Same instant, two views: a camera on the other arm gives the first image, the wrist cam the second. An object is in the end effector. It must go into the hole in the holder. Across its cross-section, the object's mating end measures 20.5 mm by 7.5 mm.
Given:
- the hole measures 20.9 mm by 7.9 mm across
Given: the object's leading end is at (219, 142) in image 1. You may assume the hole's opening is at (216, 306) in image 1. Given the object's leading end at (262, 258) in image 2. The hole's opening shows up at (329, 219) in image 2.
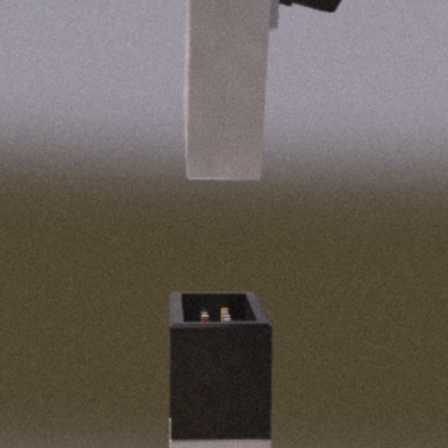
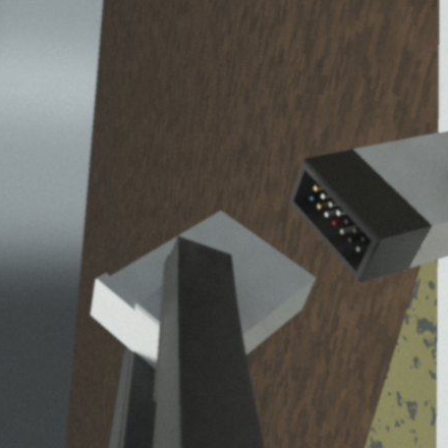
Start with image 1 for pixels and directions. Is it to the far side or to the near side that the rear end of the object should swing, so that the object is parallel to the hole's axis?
far side

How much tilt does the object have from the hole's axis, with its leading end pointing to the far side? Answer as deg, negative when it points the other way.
19.7

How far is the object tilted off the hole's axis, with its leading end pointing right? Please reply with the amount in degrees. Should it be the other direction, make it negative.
-1.8

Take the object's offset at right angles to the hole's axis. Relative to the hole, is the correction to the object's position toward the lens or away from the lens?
Away from the lens

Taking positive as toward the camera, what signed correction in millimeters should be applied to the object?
-4.9 mm

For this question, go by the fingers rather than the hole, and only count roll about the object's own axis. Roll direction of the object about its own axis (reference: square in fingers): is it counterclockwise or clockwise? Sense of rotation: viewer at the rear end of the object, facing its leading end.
counterclockwise
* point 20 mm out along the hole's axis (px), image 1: (217, 128)
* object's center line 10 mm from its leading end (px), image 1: (223, 51)
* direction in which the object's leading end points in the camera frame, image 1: [-0.02, 0.85, 0.53]
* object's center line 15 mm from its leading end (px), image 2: (205, 297)
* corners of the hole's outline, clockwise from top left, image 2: (304, 169), (371, 240), (356, 272), (293, 201)
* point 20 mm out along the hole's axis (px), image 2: (240, 241)
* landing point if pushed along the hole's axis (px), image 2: (345, 236)
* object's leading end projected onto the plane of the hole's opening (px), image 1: (218, 313)
